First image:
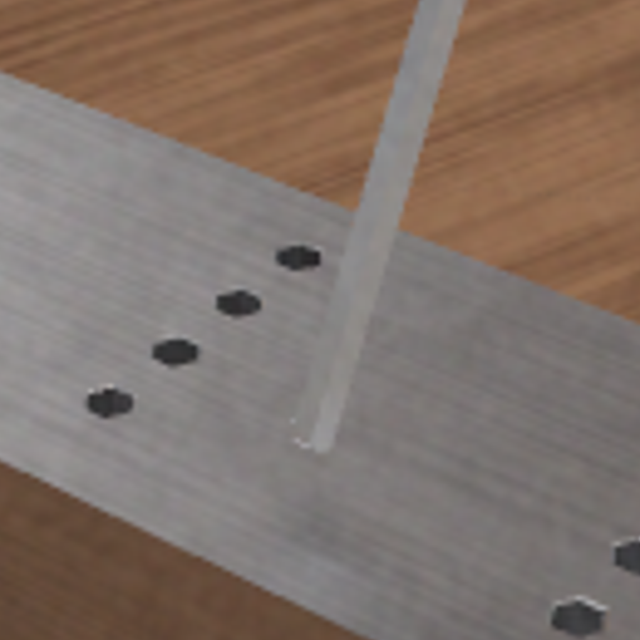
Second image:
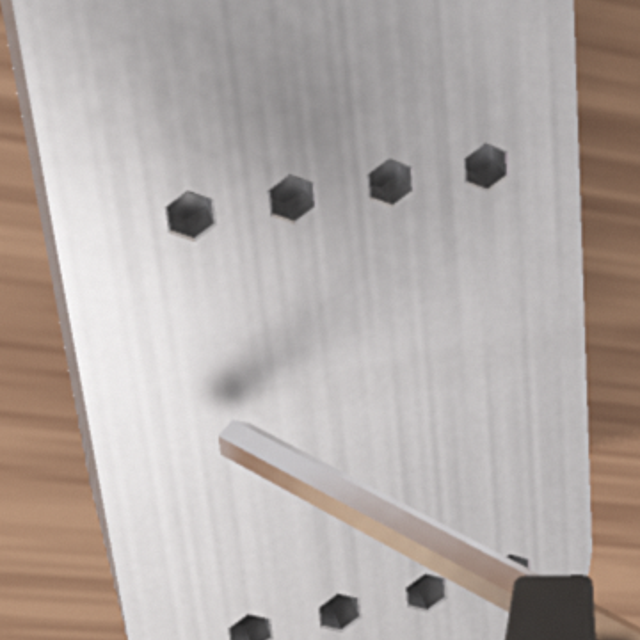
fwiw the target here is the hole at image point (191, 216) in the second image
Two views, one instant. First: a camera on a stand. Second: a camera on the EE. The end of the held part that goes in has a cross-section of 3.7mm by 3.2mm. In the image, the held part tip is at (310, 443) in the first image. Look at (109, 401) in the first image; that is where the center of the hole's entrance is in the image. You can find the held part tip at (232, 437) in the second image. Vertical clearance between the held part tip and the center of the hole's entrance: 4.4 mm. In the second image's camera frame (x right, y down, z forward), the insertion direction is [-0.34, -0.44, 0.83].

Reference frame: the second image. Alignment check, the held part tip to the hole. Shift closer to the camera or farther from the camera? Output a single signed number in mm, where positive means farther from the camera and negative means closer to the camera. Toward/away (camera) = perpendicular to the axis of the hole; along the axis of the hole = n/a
-19

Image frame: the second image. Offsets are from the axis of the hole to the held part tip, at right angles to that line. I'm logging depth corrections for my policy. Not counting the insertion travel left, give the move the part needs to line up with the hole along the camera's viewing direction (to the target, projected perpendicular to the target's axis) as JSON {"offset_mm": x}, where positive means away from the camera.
{"offset_mm": -19}
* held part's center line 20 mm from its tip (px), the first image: (386, 189)
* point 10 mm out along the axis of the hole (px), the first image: (106, 296)
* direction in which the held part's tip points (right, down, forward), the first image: [-0.26, 0.94, 0.23]
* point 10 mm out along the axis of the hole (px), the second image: (212, 264)
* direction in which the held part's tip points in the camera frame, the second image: [-0.73, -0.30, 0.61]
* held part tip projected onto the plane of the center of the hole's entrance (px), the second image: (223, 413)
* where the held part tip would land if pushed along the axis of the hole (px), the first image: (308, 489)

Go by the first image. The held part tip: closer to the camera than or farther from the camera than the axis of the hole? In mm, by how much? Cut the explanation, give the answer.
11 mm closer
